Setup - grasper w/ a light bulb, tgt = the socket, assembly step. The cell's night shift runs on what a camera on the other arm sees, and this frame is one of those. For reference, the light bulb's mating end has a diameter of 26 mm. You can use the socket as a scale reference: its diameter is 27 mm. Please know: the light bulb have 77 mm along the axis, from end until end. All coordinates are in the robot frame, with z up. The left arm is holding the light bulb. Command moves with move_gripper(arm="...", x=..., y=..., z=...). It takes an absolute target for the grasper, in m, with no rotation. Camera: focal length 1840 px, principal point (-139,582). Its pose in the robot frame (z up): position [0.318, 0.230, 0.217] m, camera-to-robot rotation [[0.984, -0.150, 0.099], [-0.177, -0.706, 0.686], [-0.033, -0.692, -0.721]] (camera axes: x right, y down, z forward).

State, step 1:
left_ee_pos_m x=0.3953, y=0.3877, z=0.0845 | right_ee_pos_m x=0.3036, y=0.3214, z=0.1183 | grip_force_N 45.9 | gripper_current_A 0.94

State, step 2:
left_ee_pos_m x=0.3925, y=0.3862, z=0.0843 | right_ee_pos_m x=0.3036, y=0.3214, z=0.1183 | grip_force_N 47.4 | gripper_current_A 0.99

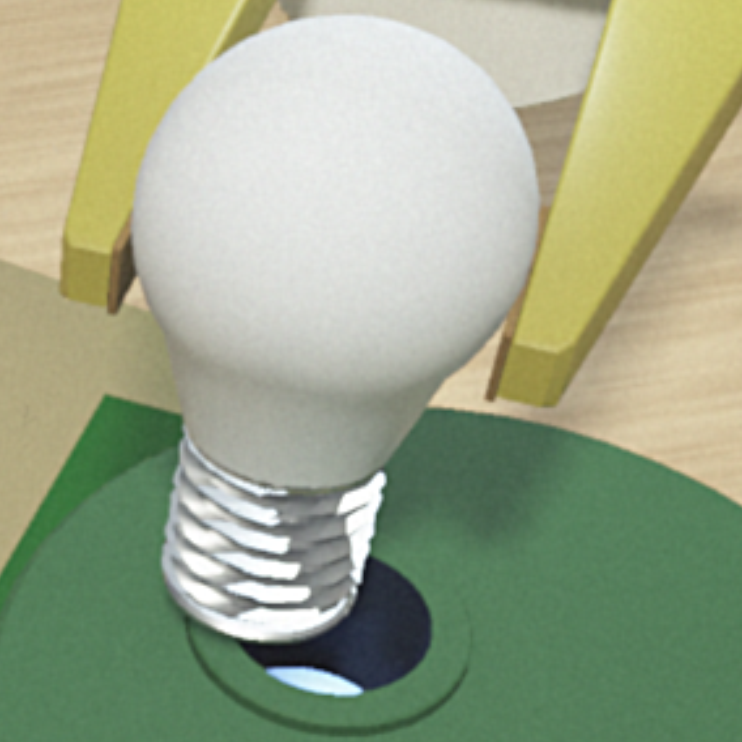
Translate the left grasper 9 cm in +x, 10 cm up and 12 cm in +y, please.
move_gripper(arm="left", x=0.4825, y=0.5062, z=0.1843)
